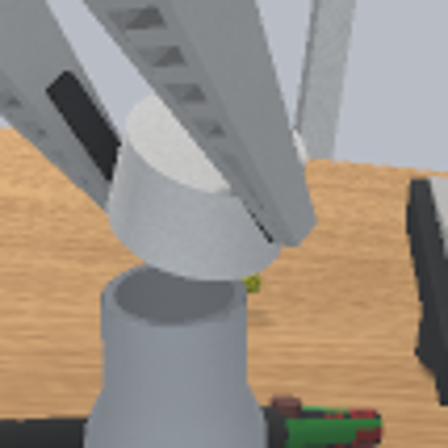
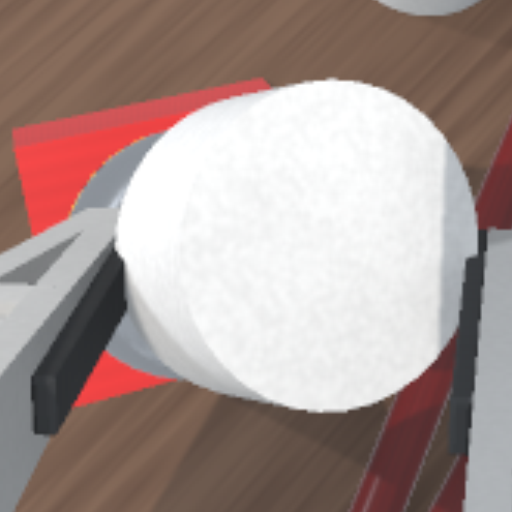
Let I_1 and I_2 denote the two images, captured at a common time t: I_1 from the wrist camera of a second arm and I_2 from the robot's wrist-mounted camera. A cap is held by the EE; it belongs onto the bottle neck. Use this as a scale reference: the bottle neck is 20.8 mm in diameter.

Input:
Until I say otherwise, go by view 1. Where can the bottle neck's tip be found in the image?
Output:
(174, 292)
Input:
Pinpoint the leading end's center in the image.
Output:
(195, 223)
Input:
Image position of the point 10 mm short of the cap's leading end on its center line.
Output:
(210, 164)
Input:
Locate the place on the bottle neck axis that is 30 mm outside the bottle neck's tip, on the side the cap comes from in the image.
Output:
(172, 92)
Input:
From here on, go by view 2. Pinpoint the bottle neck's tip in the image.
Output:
(215, 258)
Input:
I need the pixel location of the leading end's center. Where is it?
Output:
(261, 243)
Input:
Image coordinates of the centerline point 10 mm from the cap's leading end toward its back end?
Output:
(314, 243)
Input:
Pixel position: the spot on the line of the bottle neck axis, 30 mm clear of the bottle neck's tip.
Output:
(256, 271)
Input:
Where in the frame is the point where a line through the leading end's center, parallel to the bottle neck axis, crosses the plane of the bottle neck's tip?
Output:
(246, 240)
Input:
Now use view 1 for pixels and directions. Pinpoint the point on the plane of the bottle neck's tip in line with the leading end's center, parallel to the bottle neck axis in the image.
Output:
(195, 294)
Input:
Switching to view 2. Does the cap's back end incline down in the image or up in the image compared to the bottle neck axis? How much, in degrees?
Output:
up, 1°
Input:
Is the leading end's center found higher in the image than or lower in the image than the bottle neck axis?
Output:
higher
